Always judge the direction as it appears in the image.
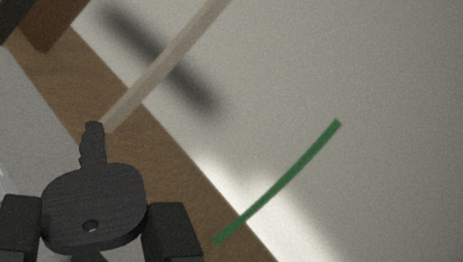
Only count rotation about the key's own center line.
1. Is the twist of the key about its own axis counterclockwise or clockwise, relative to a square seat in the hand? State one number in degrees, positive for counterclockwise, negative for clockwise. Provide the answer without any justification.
20
